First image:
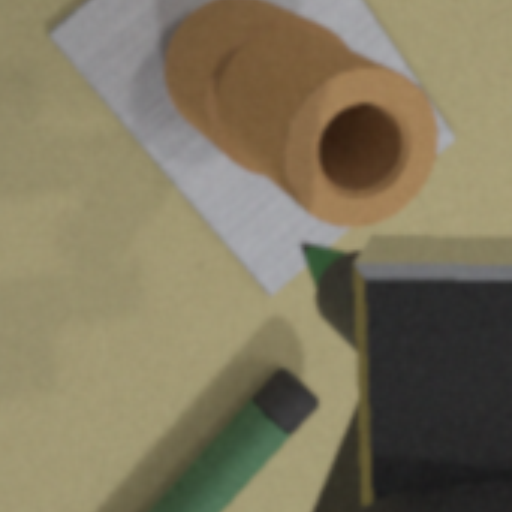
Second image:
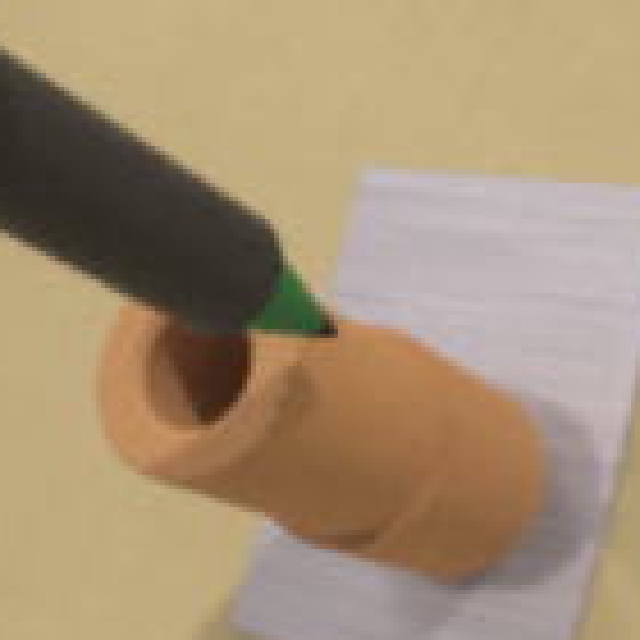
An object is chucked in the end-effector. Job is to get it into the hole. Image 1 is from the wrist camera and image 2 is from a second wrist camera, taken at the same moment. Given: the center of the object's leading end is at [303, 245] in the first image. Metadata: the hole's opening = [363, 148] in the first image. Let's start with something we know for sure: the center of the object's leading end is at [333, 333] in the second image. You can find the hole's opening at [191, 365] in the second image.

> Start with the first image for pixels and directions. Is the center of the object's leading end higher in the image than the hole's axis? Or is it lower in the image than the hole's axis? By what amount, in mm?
Lower, 14.7 mm
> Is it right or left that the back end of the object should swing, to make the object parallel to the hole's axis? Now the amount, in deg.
Left, 1°
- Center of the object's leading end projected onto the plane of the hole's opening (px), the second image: [334, 333]
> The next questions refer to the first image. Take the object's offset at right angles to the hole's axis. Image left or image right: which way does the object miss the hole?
Image left
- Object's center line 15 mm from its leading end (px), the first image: [338, 276]
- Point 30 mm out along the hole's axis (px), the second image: [25, 289]
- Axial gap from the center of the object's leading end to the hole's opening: 0.2 mm
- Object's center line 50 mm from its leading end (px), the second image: [40, 165]
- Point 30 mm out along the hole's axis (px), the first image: [443, 201]
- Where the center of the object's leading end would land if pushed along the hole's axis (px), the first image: [303, 245]
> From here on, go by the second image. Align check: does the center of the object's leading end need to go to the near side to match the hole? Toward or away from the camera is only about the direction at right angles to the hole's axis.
No
